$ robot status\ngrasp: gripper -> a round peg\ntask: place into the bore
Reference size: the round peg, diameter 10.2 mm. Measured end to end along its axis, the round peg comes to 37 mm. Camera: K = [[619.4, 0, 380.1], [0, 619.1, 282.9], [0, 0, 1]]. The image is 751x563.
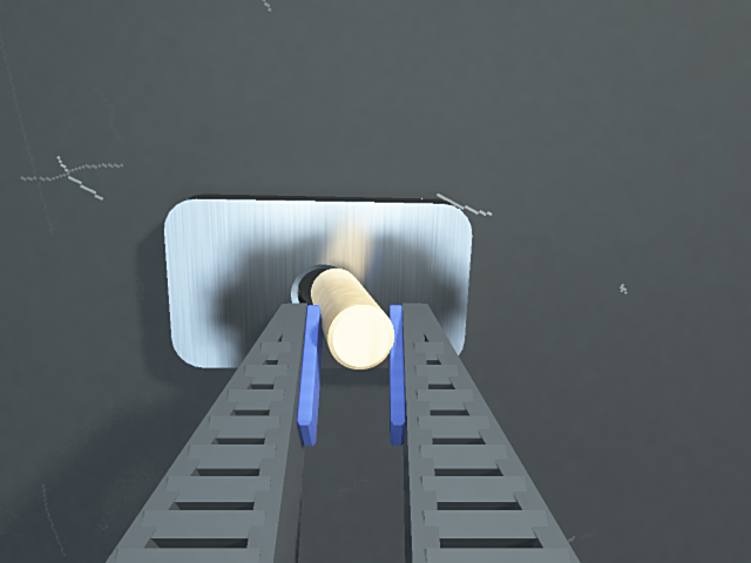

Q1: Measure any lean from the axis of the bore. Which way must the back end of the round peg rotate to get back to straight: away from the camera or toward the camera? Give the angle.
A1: Away from the camera, 6°
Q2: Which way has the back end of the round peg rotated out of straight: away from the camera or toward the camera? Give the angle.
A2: Toward the camera, 6°
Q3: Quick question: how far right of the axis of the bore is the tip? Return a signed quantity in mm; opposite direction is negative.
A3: +3
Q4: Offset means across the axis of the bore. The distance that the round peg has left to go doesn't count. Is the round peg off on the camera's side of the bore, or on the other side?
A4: the camera's side
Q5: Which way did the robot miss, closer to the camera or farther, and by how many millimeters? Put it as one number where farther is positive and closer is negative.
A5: -2 mm
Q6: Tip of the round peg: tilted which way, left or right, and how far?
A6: 6° to the left
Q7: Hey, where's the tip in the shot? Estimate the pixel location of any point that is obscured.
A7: (335, 292)
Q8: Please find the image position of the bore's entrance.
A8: (322, 294)
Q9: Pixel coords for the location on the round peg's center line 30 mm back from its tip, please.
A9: (355, 327)
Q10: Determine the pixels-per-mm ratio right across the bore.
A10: 4.7
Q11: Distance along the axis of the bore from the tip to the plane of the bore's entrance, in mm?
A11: 2 mm
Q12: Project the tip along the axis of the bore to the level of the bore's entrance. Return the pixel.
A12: (335, 288)
